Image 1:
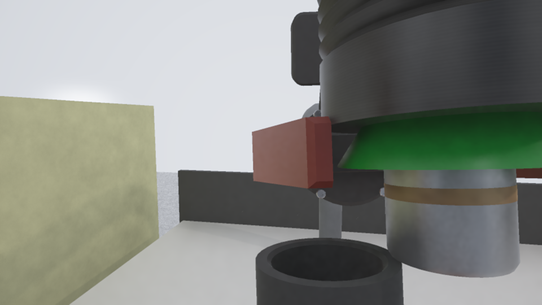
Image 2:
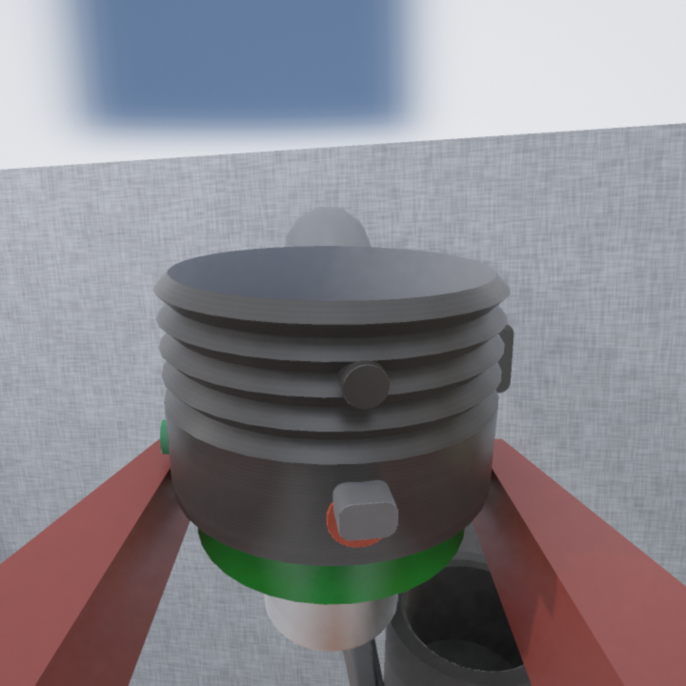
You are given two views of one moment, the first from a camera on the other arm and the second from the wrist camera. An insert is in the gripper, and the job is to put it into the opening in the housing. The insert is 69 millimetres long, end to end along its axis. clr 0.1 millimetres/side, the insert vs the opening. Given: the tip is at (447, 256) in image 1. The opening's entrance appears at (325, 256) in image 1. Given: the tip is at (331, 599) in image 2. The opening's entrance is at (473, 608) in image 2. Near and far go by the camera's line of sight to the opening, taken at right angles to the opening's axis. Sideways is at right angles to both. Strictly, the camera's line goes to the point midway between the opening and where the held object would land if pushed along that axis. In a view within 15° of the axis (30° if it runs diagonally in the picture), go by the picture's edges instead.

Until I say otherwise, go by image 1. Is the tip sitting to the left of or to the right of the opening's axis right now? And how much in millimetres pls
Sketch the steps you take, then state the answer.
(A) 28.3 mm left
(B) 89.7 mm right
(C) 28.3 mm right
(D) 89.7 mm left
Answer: Tip at (447, 256), opening at (325, 256)
Gap along the axis ≈ 0.2 mm
Pushed straight in, it lands at (447, 256)
Its miss has a component of 122.5 px to the right
Scale that way ≈ 4.33 px/mm
Offset = 122.5 / 4.33 = 28.3 mm
So: C
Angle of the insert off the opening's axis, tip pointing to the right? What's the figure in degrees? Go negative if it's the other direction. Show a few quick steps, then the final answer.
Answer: Tip at (447, 256)
50 mm back along its center line: (438, 51)
If it were straight, that would be at (438, 51)
The difference has a component of 0.0 px to the right
At about 4.65 px/mm, that's 0.0 / 4.65 = 0.0 mm
Its rear end leans asin(0.0 / 50) = 0° that way
So: 0
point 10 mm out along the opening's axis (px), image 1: (324, 217)
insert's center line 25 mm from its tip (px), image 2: (331, 494)
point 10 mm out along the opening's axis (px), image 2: (478, 568)
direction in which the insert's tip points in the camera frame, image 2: [-0.01, 0.95, 0.31]
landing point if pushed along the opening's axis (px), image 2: (331, 599)
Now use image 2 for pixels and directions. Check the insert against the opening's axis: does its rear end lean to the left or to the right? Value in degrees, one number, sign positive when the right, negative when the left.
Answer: 0
